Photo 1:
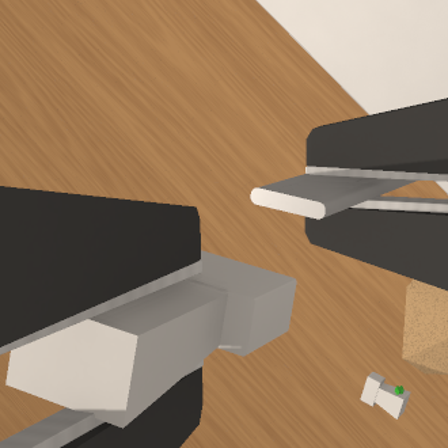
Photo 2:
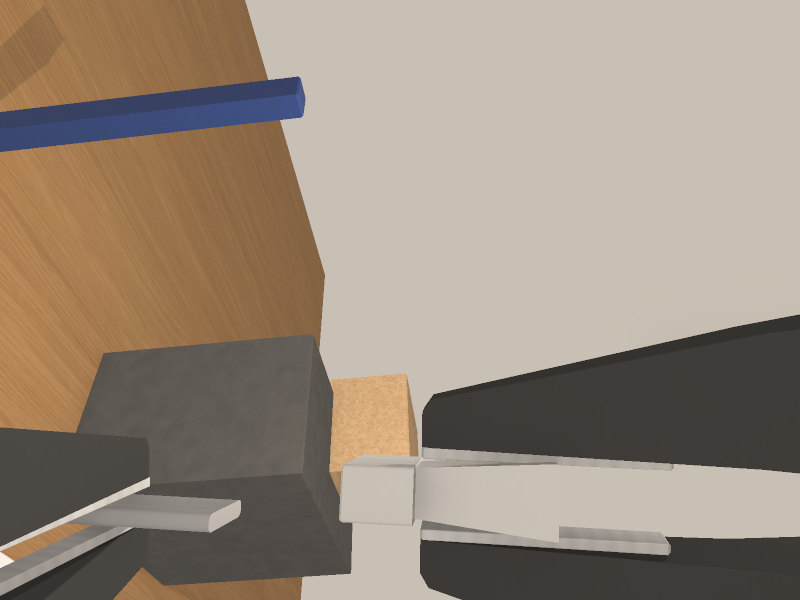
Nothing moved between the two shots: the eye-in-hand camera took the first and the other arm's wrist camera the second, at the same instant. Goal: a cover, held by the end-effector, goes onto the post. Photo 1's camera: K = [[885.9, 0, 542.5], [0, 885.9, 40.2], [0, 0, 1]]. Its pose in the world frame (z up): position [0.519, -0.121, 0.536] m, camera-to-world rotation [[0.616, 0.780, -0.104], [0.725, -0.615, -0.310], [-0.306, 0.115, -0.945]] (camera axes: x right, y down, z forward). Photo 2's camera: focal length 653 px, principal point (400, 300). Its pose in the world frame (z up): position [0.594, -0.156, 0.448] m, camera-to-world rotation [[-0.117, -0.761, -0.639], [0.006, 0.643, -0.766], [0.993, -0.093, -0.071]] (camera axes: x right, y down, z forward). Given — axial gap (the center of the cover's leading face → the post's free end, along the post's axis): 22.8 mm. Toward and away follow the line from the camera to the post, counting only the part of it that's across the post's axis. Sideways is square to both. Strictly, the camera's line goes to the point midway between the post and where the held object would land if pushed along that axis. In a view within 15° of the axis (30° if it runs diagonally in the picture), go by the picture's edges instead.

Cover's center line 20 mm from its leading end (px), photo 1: (139, 330)
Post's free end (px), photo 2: (225, 515)
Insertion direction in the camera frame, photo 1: [0.26, 0.00, 0.97]
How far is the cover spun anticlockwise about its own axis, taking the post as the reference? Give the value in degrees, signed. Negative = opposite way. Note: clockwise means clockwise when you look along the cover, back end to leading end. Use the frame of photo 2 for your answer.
-2
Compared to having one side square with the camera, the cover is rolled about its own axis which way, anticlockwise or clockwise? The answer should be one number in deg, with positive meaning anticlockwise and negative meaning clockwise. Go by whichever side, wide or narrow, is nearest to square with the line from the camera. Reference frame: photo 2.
+7
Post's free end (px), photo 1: (287, 203)
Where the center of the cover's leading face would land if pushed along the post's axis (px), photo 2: (214, 477)
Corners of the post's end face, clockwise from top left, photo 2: (209, 514), (241, 498), (240, 515), (208, 534)
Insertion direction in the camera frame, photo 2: [-0.99, -0.02, 0.12]
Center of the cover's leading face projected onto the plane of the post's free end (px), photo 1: (313, 251)
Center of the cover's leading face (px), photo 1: (235, 287)
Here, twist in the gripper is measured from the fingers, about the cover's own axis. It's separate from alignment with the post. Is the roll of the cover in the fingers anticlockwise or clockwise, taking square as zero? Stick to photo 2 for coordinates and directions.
Clockwise
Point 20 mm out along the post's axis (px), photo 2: (340, 522)
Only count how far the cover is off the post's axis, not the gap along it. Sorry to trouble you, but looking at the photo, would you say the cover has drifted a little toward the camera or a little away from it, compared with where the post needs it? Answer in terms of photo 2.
toward
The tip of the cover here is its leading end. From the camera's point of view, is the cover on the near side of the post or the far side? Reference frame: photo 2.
The near side.
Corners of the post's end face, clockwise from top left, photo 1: (252, 186), (326, 203), (323, 220), (249, 203)
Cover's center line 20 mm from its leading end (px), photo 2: (478, 491)
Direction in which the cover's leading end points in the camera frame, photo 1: [0.27, 0.00, 0.96]
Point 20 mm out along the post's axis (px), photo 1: (216, 227)
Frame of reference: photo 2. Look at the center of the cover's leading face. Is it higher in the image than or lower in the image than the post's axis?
Higher
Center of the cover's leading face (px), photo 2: (351, 484)
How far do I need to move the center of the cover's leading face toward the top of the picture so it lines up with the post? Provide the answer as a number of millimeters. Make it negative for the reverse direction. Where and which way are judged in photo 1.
+9.4
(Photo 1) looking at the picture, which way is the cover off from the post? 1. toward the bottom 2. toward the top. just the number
1
